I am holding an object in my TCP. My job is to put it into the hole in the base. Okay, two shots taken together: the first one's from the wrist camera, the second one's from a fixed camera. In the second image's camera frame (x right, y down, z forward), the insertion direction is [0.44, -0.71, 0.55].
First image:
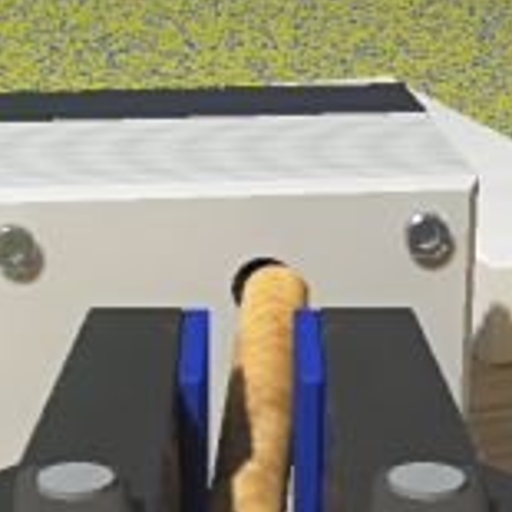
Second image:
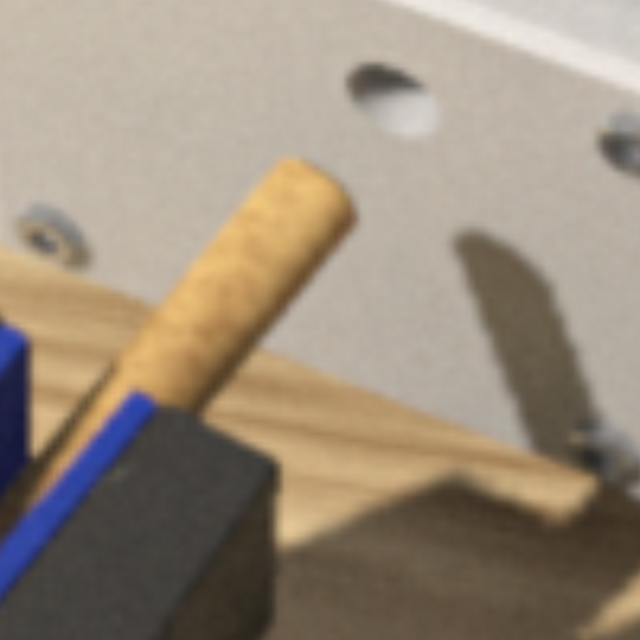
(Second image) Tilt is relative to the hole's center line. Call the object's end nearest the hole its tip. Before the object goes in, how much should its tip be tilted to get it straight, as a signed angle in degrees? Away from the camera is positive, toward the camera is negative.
+13°
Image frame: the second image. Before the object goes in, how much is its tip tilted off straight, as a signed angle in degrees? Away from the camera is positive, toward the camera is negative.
-13°
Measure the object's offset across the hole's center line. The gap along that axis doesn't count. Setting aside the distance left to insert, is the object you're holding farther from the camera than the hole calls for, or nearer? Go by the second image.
Nearer
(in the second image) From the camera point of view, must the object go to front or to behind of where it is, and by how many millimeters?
To behind, 2.9 mm
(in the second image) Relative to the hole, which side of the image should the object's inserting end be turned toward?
Left
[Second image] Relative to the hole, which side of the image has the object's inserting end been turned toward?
Right
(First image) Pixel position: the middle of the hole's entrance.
(263, 287)
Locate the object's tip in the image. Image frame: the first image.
(276, 292)
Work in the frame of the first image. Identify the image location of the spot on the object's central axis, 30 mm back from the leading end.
(252, 468)
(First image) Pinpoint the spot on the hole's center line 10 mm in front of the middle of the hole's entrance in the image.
(275, 321)
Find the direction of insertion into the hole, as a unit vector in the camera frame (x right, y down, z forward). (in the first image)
[-0.11, -0.36, 0.92]
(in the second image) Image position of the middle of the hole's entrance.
(393, 99)
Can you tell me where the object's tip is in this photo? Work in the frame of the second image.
(322, 187)
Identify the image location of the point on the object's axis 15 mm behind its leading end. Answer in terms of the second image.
(175, 367)
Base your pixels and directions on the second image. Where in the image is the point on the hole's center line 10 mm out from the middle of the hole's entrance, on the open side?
(323, 213)
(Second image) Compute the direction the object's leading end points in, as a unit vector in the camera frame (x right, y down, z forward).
[0.59, -0.73, 0.35]
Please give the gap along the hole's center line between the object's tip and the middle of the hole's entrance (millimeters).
10.4 mm
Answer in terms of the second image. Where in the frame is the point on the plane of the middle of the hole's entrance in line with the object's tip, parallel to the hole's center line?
(394, 69)
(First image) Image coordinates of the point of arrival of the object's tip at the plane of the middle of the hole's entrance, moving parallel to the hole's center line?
(263, 258)
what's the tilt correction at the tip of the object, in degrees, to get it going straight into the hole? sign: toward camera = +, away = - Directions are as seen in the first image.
-6°
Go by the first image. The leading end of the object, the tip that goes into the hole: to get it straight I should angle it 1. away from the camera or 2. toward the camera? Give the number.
1
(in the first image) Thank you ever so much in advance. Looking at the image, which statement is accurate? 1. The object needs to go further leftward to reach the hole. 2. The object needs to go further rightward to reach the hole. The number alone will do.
1
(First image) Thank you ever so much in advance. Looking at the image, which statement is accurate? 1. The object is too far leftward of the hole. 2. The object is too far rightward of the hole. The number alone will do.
2
